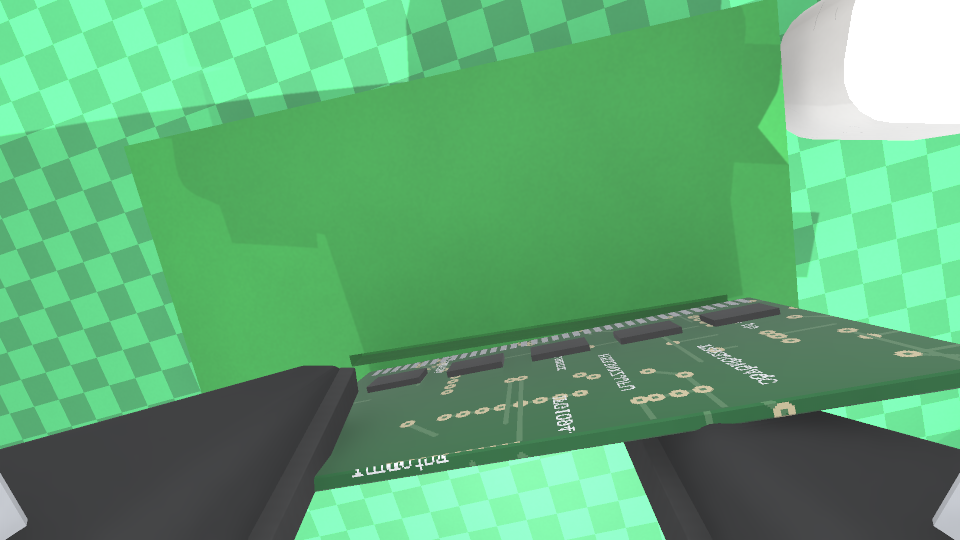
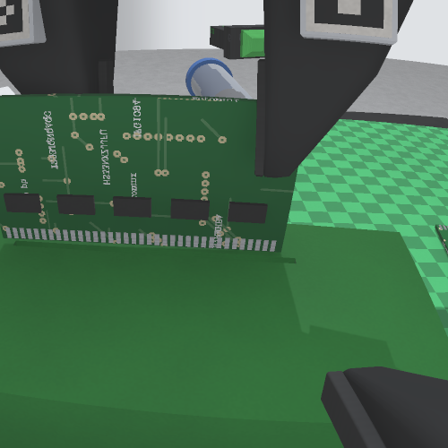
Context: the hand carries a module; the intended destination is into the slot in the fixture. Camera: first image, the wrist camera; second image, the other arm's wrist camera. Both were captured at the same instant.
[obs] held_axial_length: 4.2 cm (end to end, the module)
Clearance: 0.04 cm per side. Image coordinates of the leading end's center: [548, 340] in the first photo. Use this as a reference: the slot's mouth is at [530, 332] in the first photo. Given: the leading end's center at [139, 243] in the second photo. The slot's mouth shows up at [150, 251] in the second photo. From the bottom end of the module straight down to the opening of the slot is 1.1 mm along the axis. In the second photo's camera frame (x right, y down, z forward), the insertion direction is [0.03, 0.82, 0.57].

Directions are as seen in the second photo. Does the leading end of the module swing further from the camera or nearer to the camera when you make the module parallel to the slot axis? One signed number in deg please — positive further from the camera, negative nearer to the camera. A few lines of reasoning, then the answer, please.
If it were straight, the module would be seen about 57° from end-on
It's seen about 50° from end-on
Its tail end leans 57 - 50 = 7° nearer to the camera, so its leading end points further from the camera
Answer: -7
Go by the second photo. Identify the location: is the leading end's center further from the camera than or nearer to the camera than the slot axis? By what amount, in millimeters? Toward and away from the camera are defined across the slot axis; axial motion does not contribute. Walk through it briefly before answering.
The second photo: leading end at [139, 243], slot at [150, 251]
The first photo: leading end at [548, 340], slot at [530, 332]
Let g be the gap along the axis, d the offset away from the second photo's camera, and s the offset to the right in the second photo
s ≈ -2.9 mm
In the second photo it looks 2.2 mm out along the axis: 0.83 g + 0.56 d + 0.01 s = 2.2
In the first photo it looks 2.1 mm out along the axis: 0.32 g + 0.94 d + 0.15 s = 2.1
Solving: g = 1.1 mm, d = 2.3 mm
Answer: further, 2.3 mm
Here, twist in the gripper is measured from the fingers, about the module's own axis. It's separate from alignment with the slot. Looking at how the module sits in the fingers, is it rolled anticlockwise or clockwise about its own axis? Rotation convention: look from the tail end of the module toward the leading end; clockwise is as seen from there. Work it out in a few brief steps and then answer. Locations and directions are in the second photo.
Across its leading end, its midline runs from [9, 237] to [274, 250]
Square in the fingers, that would run from [20, 219] to [274, 271]
So it's rolled about 13° anticlockwise
Answer: anticlockwise
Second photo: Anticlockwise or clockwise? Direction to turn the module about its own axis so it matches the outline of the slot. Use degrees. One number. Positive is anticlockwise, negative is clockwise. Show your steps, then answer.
Across its leading end, its midline runs from [9, 237] to [274, 250]
Matched to the slot, that would run from [11, 233] to [275, 254]
So it's rolled about 3° anticlockwise
Answer: -3
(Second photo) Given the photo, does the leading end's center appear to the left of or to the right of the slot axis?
left
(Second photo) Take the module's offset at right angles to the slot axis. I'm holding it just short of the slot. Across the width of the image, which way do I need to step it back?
To the right.
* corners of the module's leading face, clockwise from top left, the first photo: [377, 370], [739, 298], [740, 307], [379, 377]
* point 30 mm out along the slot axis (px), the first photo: [543, 408]
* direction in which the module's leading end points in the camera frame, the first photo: [0.11, -0.05, 0.99]
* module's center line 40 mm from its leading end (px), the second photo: [135, 101]
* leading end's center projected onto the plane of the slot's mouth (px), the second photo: [139, 246]
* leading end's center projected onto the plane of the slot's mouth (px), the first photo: [548, 338]
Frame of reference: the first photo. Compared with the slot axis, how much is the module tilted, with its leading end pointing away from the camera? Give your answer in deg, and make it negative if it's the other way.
7
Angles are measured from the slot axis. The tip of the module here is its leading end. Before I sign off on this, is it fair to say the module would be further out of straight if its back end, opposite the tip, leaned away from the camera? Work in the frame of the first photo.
No
